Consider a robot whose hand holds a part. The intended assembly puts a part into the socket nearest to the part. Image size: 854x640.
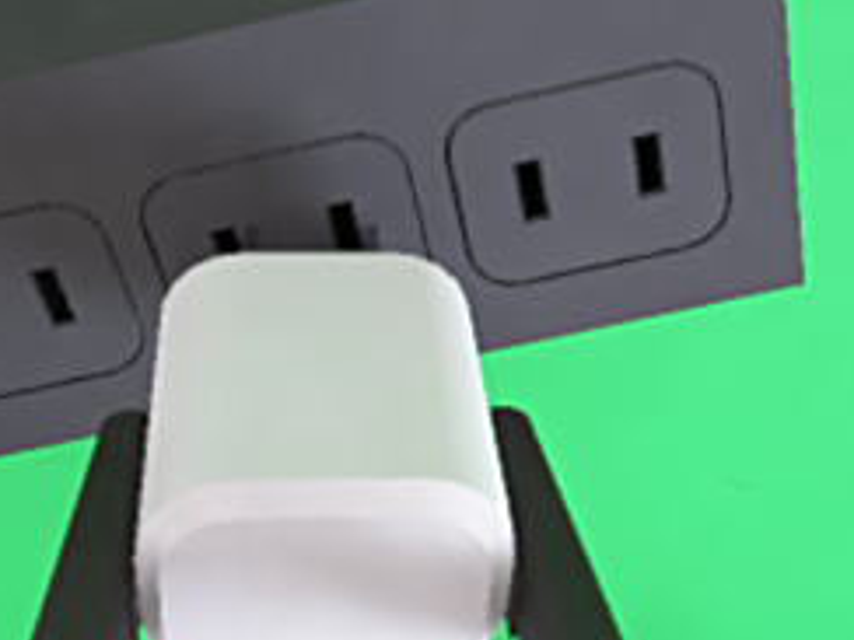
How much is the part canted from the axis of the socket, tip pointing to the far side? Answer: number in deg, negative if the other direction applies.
0

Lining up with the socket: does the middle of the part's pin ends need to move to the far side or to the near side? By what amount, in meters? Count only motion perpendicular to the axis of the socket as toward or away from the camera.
near side, 0.0004 m

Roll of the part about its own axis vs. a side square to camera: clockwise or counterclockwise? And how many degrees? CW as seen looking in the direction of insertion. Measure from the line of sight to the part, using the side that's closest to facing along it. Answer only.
clockwise, 3°
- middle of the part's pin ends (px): x=310, y=249
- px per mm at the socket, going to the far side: 7.8
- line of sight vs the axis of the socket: 33°
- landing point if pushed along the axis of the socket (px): x=310, y=248
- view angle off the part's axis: 33°
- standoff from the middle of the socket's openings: 0.0002 m
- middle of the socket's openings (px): x=289, y=245
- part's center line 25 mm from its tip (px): x=317, y=394
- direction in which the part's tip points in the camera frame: [-0.06, -0.54, 0.84]

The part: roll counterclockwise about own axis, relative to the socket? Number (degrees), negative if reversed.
-15

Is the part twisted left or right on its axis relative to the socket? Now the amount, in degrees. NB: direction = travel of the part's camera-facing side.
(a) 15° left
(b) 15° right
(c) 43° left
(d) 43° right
b
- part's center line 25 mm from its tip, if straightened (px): x=317, y=394
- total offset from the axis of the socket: 0.0023 m
